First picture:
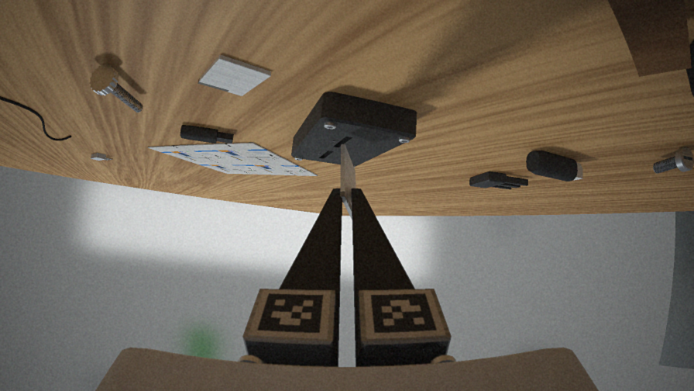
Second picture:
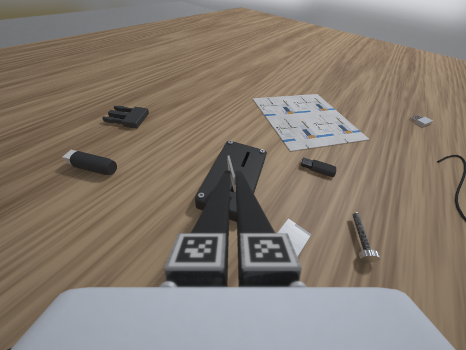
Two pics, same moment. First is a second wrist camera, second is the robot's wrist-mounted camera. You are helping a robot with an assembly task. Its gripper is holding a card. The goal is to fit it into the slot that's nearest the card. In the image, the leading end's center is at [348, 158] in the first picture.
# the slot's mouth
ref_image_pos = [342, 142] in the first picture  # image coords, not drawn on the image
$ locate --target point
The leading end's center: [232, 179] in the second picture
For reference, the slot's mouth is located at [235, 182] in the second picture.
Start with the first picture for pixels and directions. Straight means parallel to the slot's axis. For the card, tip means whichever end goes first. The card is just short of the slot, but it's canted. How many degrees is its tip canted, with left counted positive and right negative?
+3.8°
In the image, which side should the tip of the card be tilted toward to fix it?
Right
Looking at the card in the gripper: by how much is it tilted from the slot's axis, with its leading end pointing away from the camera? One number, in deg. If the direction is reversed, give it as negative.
27.0
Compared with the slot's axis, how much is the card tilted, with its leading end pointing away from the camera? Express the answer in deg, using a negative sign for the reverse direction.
27.0
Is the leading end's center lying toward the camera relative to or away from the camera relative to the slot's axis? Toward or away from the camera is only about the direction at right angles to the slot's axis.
Toward
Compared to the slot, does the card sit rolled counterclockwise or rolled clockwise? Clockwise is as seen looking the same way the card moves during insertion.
Counterclockwise
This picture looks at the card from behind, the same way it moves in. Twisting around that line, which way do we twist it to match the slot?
Clockwise.
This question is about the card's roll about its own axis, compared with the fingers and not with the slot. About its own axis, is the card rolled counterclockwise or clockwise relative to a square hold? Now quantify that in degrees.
Counterclockwise, 14.2 deg
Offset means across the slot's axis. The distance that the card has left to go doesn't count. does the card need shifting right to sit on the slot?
no
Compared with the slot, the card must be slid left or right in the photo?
Left
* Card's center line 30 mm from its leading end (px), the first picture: [348, 206]
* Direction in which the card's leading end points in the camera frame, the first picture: [0.00, -0.84, 0.55]
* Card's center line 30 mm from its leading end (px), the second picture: [231, 170]
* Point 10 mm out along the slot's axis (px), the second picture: [236, 175]
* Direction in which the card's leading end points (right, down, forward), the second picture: [0.00, 0.27, 0.96]
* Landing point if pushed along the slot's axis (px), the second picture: [231, 186]
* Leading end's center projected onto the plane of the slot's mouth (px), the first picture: [350, 140]
